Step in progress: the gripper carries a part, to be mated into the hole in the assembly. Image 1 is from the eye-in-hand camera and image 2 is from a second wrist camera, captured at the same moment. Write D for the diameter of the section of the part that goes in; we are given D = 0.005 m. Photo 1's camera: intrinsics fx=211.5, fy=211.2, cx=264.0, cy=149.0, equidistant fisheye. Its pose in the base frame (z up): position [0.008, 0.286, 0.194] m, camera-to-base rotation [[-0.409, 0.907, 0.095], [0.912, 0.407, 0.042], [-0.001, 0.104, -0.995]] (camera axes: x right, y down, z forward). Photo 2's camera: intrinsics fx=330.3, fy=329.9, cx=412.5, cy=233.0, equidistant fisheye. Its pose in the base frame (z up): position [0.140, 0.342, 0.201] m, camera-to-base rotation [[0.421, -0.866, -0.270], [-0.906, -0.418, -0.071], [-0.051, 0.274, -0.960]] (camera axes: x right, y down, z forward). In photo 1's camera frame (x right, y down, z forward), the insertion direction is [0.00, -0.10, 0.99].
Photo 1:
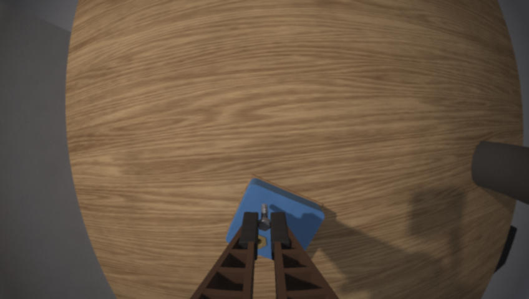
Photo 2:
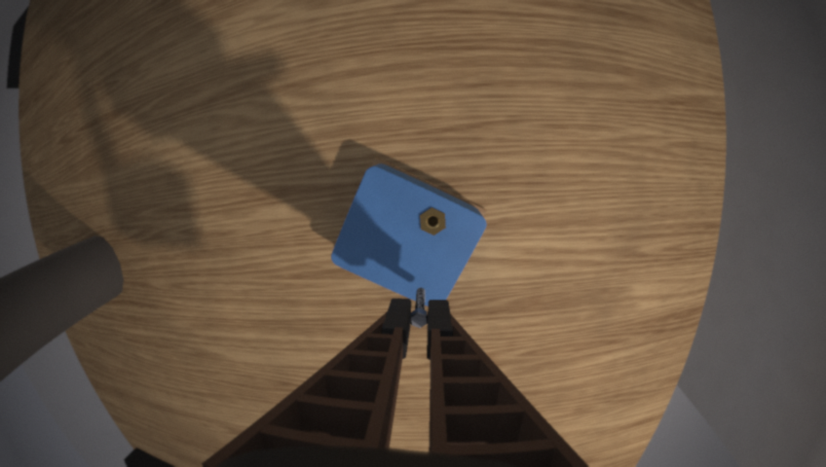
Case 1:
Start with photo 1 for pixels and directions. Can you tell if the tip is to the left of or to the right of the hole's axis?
right

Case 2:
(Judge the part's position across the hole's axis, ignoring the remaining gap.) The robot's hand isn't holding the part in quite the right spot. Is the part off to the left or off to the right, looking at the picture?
It's off to the right.

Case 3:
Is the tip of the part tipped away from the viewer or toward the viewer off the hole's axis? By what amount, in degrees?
2 deg toward

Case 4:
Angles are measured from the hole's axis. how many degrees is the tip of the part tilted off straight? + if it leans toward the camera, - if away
+2°

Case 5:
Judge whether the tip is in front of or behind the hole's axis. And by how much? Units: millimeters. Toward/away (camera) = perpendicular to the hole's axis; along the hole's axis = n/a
38 mm in front

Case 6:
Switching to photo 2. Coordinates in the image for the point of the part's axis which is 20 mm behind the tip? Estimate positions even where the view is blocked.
[419, 307]

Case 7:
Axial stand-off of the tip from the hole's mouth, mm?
7 mm

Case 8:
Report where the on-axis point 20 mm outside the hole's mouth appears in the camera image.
[433, 231]

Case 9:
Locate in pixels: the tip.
[420, 291]

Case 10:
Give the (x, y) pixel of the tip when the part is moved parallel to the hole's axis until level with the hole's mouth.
[421, 285]

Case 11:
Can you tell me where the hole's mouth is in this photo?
[432, 221]

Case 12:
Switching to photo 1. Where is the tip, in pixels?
[264, 206]

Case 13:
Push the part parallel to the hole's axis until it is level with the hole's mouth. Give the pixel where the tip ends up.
[264, 203]

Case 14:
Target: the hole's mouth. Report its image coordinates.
[258, 242]

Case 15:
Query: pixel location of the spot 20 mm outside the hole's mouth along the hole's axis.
[257, 254]
